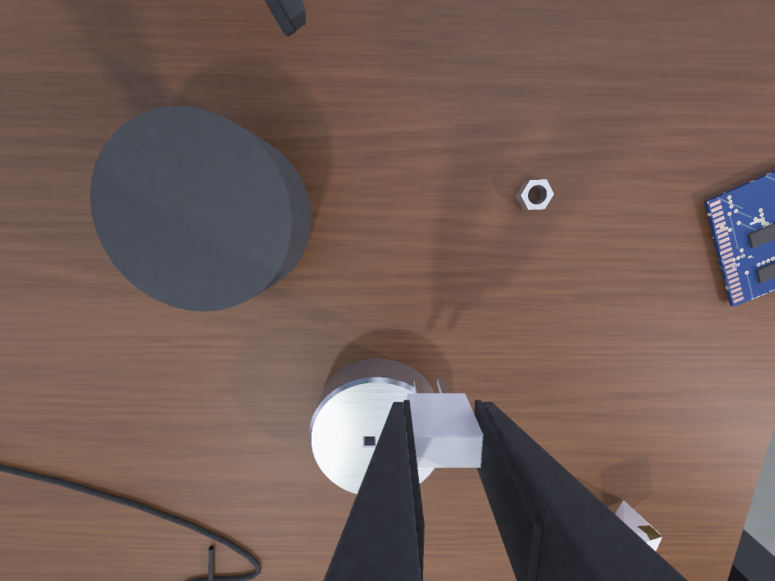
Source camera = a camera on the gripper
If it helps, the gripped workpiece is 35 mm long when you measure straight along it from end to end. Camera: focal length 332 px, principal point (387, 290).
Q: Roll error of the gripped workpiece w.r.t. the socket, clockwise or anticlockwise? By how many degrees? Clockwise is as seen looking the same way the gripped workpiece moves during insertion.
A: 0 degrees

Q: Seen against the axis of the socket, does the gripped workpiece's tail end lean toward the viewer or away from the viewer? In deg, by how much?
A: 0 degrees

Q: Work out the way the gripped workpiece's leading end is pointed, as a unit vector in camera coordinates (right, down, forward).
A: [0.00, -0.22, 0.98]

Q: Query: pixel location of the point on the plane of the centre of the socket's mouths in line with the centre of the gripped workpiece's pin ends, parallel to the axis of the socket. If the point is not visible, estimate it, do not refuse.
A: (429, 380)

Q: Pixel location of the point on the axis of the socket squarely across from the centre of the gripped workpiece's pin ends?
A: (380, 442)

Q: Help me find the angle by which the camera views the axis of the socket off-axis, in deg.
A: 37

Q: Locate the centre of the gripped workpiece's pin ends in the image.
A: (429, 381)

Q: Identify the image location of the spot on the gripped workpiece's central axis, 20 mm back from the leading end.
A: (437, 415)

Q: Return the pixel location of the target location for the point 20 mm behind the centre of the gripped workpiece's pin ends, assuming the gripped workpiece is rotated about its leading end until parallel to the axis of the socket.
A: (437, 415)

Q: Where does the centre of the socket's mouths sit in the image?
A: (380, 442)

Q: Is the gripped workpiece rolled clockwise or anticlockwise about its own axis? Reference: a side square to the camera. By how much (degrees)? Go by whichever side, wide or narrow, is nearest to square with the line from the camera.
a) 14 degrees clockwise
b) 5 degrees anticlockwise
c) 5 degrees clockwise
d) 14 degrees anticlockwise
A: a

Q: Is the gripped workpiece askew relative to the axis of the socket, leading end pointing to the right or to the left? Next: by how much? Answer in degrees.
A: 0 degrees

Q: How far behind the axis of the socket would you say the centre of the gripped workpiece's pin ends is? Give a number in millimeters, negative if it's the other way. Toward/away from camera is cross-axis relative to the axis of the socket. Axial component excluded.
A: -22.5

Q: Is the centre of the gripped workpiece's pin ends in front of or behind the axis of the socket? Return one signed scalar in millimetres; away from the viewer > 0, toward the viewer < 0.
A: -22.5

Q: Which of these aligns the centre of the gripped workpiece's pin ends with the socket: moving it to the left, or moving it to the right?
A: Left

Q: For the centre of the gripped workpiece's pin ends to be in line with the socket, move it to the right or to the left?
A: Left
